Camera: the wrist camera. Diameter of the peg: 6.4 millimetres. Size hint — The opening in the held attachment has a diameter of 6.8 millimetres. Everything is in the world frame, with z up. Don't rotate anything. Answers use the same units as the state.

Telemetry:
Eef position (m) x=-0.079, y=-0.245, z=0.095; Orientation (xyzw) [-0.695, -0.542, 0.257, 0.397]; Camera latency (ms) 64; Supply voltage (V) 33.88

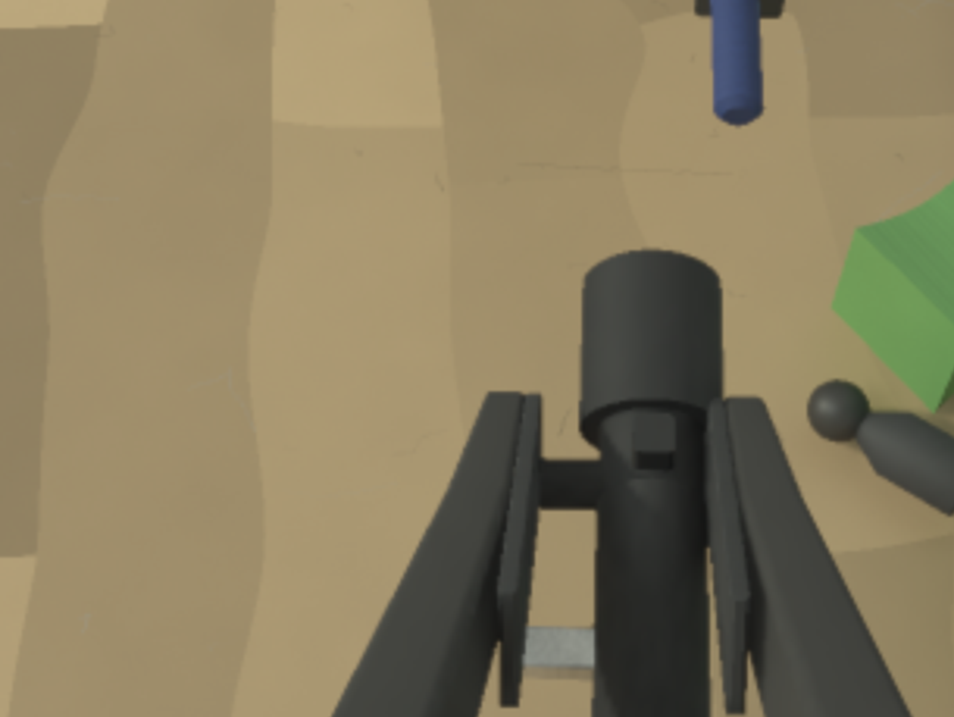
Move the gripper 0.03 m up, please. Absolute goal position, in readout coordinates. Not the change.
x=-0.079, y=-0.245, z=0.125
